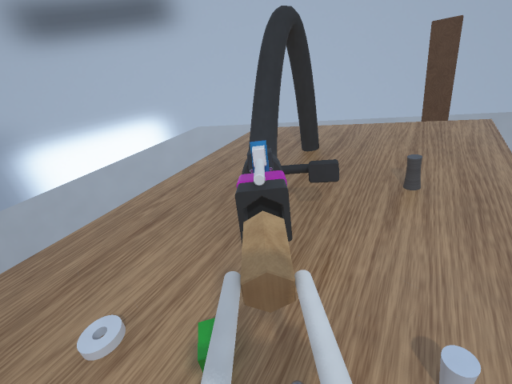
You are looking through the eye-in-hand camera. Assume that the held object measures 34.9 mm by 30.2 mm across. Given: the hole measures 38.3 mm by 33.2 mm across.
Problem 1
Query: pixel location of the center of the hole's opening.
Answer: x=264, y=217
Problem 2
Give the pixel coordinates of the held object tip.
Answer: x=264, y=229
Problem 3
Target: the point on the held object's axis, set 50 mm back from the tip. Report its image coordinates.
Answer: x=267, y=280
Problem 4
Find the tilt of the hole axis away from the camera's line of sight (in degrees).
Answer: 22.8 deg
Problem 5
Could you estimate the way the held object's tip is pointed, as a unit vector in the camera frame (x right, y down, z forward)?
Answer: [-0.01, -0.48, 0.88]
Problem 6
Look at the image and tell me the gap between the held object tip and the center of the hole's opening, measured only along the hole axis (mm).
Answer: 28 mm
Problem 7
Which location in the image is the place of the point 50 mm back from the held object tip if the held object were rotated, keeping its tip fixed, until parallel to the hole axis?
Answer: x=265, y=266
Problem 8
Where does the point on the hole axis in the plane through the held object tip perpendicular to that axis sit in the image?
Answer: x=264, y=232
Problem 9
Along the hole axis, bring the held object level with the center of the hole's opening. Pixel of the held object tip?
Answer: x=264, y=215
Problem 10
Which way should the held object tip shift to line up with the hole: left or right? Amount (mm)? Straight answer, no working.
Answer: 0 mm
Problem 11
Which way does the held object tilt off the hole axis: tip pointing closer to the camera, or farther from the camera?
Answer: Closer
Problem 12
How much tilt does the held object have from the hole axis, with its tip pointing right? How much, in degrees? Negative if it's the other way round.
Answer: -1.3
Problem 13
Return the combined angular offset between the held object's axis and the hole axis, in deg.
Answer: 11.6 deg
